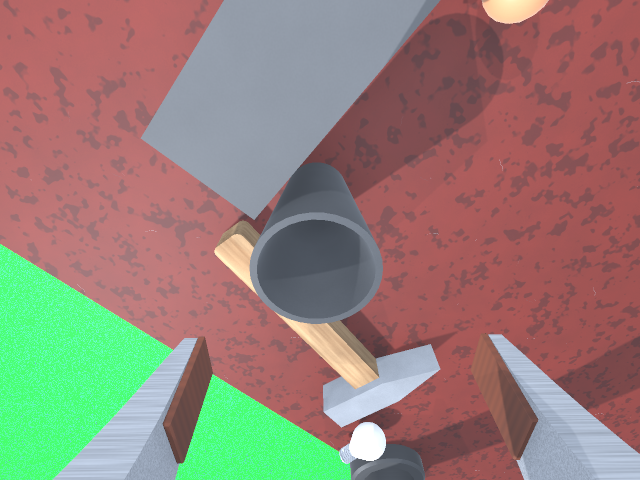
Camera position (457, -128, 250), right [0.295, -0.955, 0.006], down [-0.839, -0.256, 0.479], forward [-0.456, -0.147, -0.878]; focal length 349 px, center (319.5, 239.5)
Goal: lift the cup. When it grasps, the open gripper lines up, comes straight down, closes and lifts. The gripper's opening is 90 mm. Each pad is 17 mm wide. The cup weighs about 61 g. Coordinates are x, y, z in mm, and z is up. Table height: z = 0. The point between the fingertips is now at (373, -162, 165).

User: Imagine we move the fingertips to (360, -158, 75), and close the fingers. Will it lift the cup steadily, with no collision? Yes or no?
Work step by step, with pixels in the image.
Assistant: Open fingertips: (240, 250) and (395, 248)
Their height above the table: 75 mm
Way in: clear.
The fingers overlap it by 35 mm from their tips.
Width at the pads: 62 mm
Once gripped, the pads press on it about 5° from head-on.
Weight: about 61 g
Center of mass: (316, 222), 7 mm horizontally from the middle of where it's gripped
The pads can hold that.
Answer: Yes

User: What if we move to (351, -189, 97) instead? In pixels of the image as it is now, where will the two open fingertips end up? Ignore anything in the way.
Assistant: (286, 298) and (449, 296)

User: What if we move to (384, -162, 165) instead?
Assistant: (214, 331) and (491, 328)

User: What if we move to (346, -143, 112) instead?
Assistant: (192, 303) and (372, 301)

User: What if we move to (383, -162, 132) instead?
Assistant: (234, 276) and (455, 273)
